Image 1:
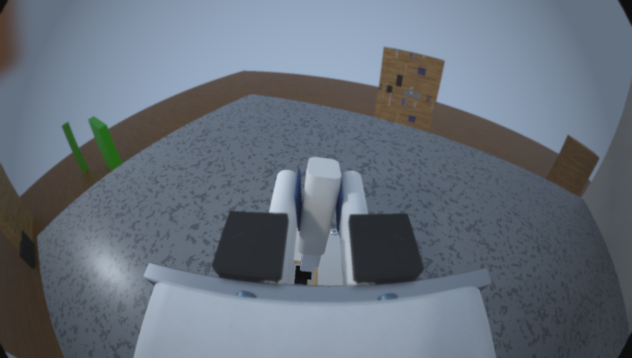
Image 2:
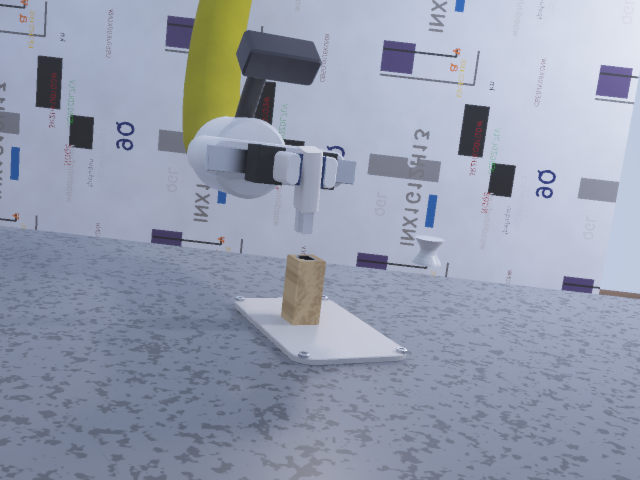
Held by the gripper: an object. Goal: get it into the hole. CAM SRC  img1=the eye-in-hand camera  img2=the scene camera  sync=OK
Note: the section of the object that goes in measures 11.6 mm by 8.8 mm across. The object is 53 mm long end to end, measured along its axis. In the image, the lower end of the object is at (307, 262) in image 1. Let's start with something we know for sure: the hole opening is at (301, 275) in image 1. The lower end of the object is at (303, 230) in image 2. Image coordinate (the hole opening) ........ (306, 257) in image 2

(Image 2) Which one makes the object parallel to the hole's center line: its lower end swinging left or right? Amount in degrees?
Left, 1°
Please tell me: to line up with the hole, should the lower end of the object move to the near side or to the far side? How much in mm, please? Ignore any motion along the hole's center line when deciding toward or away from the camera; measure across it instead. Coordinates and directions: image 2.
Far side, 0.2 mm
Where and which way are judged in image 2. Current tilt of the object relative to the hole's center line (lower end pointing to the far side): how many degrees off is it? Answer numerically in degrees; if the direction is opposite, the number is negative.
11
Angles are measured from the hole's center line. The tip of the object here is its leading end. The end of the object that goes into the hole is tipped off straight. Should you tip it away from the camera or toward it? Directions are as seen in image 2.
toward
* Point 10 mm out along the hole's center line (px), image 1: (300, 266)
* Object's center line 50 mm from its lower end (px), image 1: (323, 174)
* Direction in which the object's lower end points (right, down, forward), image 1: [-0.13, 0.87, 0.48]
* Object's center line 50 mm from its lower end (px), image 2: (310, 154)
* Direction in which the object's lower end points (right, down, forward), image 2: [-0.09, 0.93, 0.37]
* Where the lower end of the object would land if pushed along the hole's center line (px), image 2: (300, 257)
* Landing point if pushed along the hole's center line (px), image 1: (307, 277)
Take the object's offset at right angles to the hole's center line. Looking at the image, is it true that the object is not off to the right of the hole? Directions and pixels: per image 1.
No
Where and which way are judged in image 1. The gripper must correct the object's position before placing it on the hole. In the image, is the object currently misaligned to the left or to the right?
To the right
